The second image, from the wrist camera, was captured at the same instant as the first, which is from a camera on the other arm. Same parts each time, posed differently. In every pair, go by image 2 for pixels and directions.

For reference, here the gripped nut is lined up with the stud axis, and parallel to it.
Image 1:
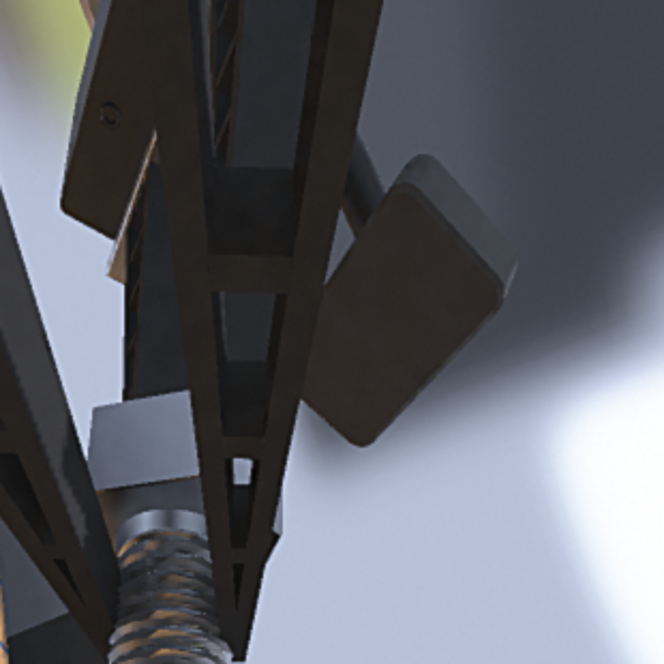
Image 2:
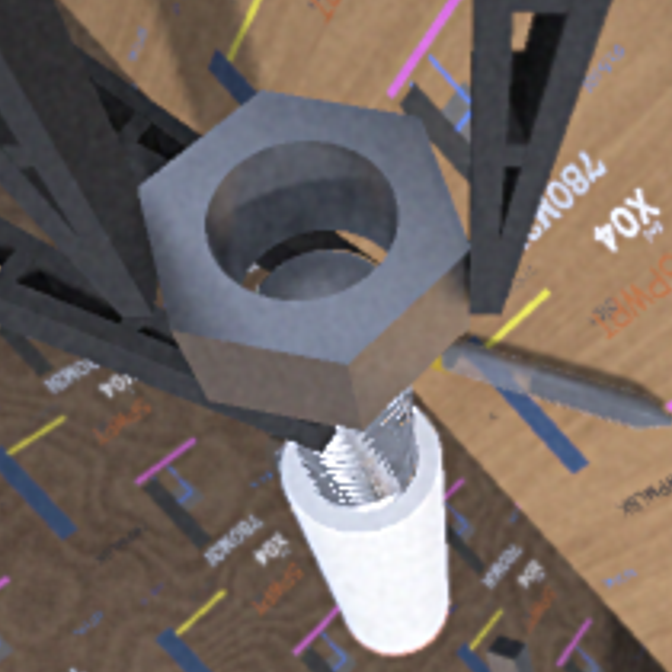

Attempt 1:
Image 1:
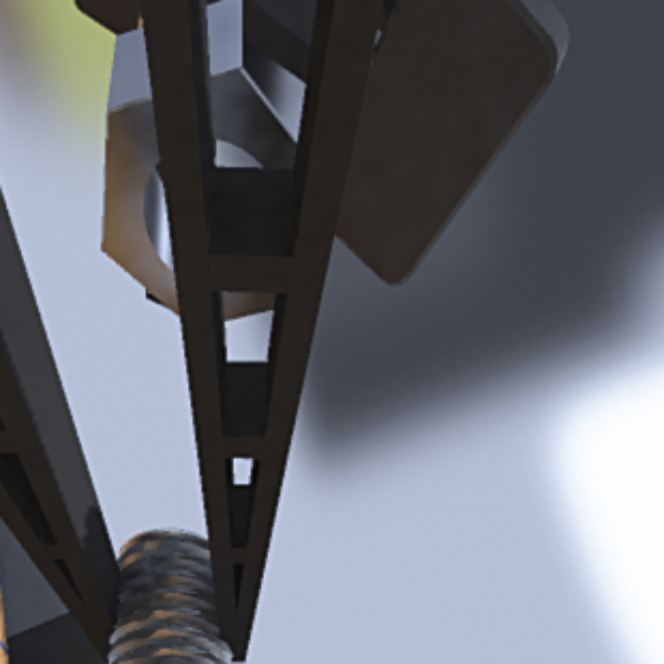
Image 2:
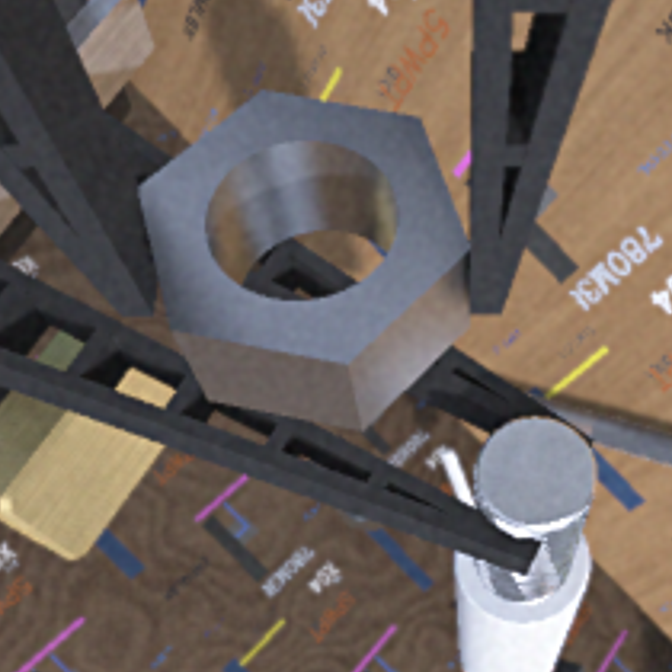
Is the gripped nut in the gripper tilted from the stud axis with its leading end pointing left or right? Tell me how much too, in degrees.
1° left
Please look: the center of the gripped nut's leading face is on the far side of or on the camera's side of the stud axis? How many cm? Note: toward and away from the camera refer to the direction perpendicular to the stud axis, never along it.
0.9 cm to the far side
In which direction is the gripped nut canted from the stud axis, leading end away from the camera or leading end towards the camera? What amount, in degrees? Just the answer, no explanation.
0°

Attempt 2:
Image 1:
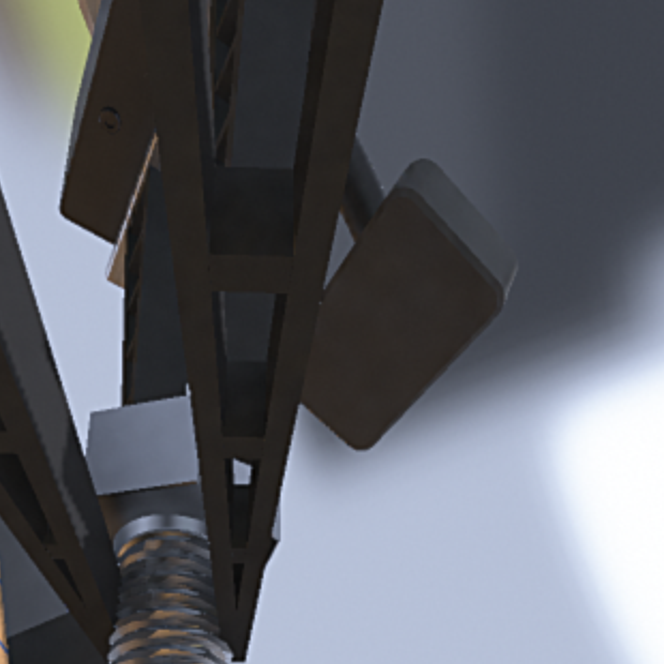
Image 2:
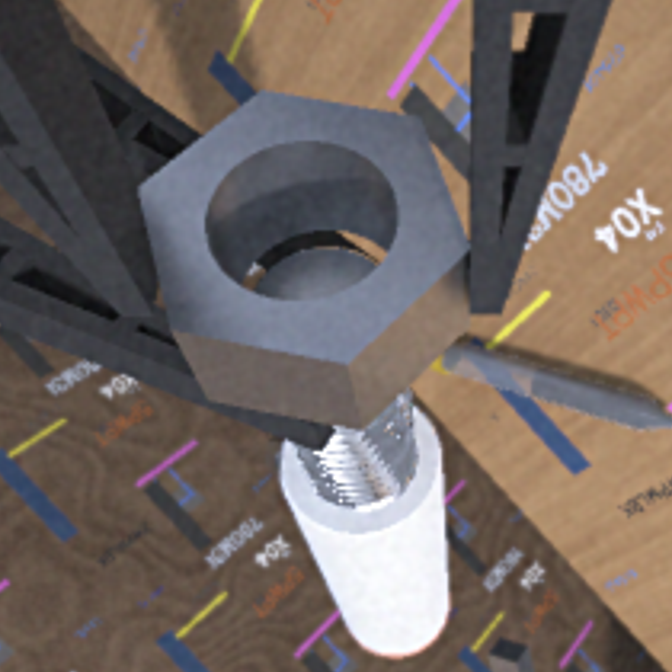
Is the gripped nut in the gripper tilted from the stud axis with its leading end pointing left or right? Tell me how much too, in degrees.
0°
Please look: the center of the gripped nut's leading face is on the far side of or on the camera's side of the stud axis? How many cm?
0.0 cm
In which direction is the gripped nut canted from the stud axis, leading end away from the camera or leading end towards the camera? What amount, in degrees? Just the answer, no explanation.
0°
